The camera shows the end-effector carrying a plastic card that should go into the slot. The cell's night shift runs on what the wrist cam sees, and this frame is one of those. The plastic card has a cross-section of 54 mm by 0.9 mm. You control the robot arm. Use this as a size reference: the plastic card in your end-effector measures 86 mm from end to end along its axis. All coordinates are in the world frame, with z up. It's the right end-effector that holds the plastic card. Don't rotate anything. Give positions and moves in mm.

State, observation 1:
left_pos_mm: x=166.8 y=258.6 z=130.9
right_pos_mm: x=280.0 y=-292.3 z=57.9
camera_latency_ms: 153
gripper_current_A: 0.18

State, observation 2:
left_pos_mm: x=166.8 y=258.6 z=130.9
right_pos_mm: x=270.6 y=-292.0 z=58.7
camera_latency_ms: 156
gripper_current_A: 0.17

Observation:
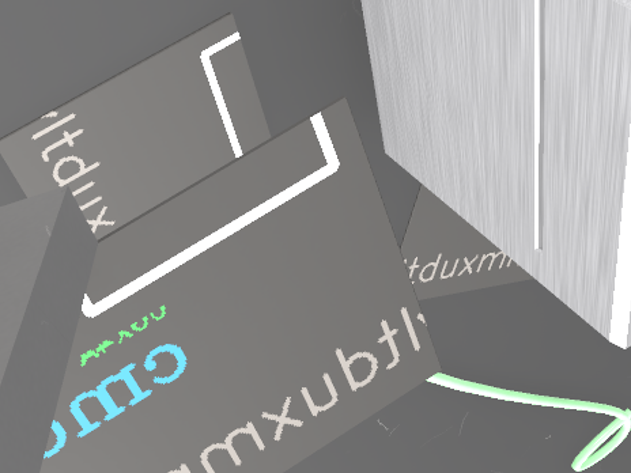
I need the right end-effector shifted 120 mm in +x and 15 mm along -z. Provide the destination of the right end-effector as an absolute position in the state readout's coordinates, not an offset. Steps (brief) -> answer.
Now at x=270.6 y=-292.0 z=58.7
Move by x=120.0 y=0.0 z=-15.0
x: 270.6 + 120.0 = 390.6
y: -292.0 + 0.0 = -292.0
z: 58.7 - 15.0 = 43.7
Answer: x=390.6 y=-292.0 z=43.7
